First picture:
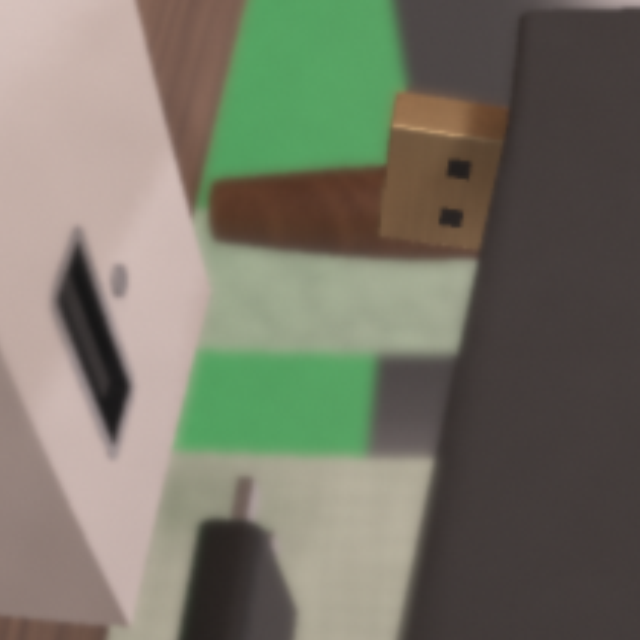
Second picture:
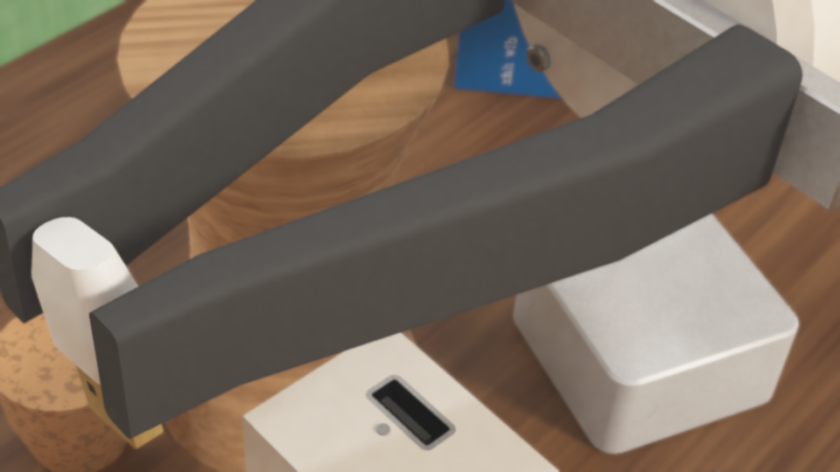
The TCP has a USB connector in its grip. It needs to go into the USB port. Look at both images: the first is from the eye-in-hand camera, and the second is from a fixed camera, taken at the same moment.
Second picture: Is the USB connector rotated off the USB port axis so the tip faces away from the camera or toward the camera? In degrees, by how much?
toward, 9.8 degrees
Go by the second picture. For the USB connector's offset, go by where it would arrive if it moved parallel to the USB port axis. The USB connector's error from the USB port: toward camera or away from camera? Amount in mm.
Toward camera, 7 mm.
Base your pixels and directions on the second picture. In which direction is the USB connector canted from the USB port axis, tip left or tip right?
right
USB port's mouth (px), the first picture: [94, 346]
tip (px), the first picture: [385, 163]
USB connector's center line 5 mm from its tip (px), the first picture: [448, 173]
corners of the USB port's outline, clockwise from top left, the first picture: [77, 236], [130, 386], [113, 449], [54, 300]
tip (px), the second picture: [126, 420]
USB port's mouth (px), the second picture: [410, 411]
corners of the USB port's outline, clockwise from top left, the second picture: [369, 394], [394, 378], [451, 429], [426, 447]
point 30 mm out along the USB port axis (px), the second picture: [422, 270]
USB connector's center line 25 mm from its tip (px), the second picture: [81, 272]
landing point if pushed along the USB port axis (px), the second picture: [132, 465]
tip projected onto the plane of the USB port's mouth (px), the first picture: [258, 163]
